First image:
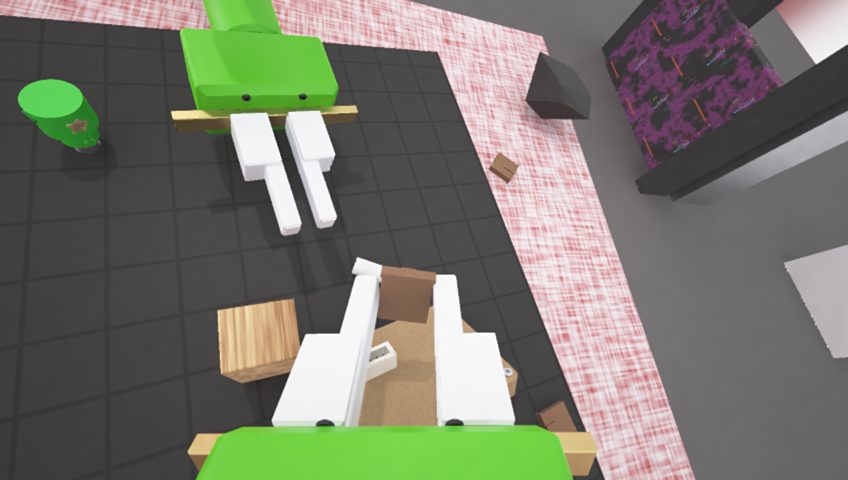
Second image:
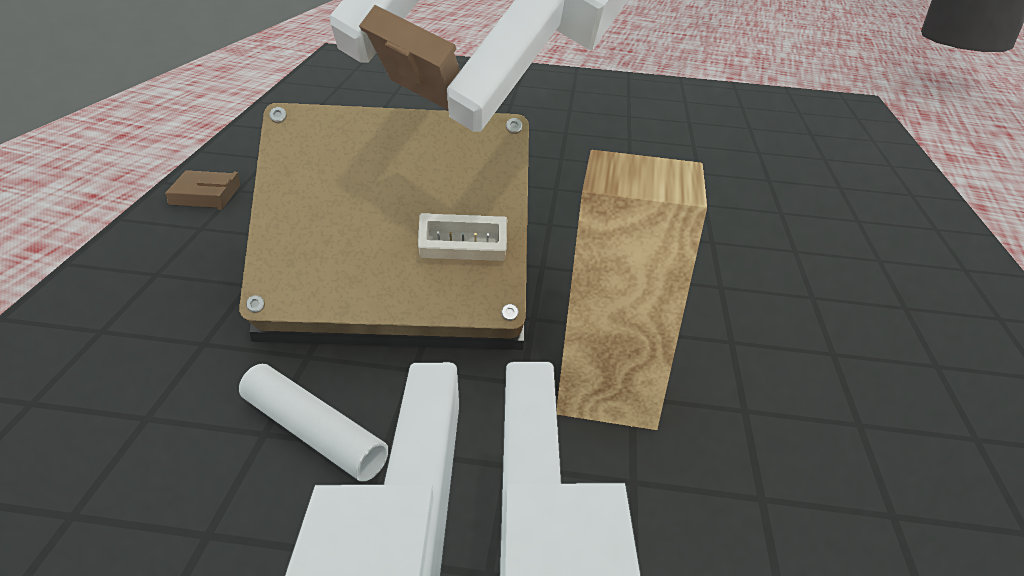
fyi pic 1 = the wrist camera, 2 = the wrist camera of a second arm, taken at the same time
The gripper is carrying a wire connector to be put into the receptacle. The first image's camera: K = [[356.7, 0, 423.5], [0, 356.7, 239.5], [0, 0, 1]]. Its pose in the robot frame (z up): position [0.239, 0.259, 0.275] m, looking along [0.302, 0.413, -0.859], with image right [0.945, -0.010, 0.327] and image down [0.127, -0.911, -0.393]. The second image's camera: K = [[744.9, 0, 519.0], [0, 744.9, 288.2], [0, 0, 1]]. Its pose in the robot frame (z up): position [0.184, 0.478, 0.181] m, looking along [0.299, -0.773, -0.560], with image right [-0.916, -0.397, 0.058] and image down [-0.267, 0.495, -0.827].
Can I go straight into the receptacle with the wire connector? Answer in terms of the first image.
Not yet. Swing the wire connector's tail end 9.9° to the left and 3.5° toward the viewer, pivoting on its leading end. Roll it 31.5° anticlockwise, as seen from its tail end. Shift the wire connector 19.0 mm to the left and 20.4 mm away from the viewer. Then push it straight in.
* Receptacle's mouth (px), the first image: [369, 357]
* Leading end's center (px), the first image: [402, 317]
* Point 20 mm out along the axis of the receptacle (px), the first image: [366, 332]
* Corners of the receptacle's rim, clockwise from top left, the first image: [348, 361], [385, 345], [390, 352], [352, 369]
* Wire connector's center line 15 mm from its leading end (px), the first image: [406, 291]
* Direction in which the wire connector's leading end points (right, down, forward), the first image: [-0.15, 0.90, 0.42]
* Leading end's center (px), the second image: [429, 88]
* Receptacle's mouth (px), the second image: [462, 231]
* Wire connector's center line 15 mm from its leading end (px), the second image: [416, 57]
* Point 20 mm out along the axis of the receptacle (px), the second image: [462, 209]
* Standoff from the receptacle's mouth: 46.5 mm
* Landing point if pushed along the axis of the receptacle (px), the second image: [437, 159]
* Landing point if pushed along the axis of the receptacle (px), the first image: [405, 380]
